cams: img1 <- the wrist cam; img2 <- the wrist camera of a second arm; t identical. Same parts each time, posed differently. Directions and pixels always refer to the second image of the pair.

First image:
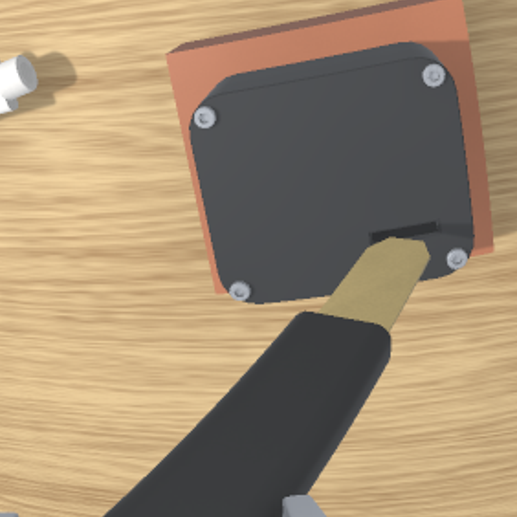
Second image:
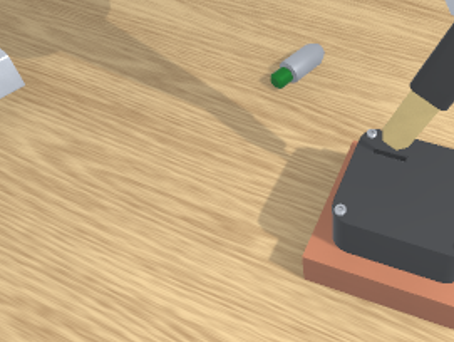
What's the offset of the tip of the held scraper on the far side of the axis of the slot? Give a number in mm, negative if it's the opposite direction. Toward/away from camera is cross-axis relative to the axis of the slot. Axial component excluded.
-3.2

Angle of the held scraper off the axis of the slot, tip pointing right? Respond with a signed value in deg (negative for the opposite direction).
-19

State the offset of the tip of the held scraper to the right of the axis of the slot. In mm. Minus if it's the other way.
-0.4

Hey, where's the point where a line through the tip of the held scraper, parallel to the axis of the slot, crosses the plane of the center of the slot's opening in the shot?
[388, 158]

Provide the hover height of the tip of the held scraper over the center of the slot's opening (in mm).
11.6

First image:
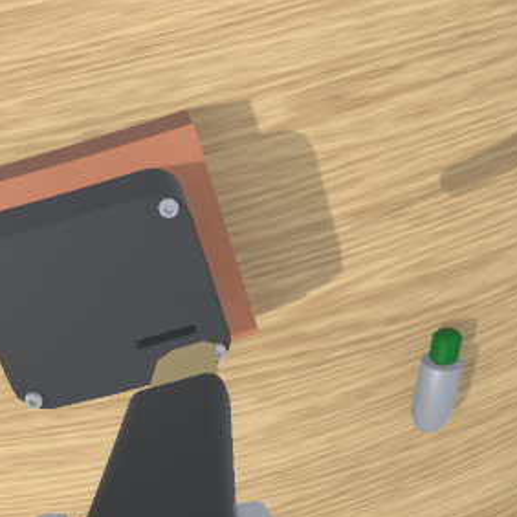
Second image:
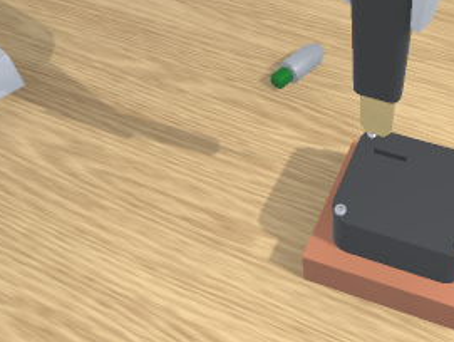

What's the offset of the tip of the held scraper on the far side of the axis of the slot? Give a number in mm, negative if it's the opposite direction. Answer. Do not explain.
-6.1

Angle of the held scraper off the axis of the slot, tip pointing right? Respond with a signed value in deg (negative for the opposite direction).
0

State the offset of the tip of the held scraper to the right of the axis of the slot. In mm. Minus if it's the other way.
-8.2

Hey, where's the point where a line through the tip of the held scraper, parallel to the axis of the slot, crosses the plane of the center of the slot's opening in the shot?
[373, 161]

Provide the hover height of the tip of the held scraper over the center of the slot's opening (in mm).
22.5

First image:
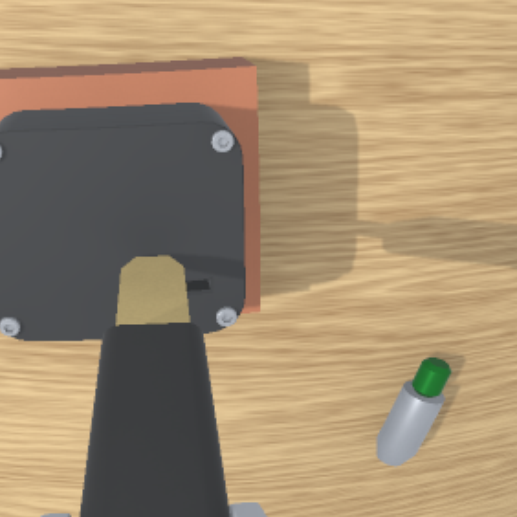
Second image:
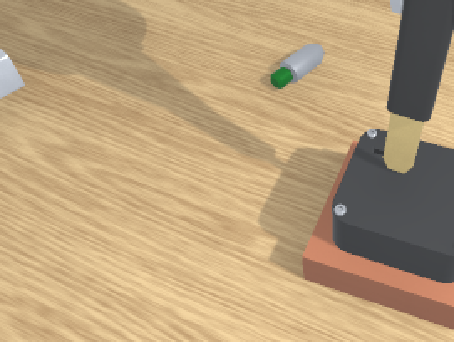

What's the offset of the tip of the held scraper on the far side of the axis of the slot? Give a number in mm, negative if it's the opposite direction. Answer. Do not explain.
-11.7

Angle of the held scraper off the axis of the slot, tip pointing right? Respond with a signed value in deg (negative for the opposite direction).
-3

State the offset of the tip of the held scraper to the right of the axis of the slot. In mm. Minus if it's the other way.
4.7

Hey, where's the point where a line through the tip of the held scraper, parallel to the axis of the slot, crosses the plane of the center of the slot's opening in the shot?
[395, 172]

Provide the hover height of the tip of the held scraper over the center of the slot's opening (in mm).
2.0
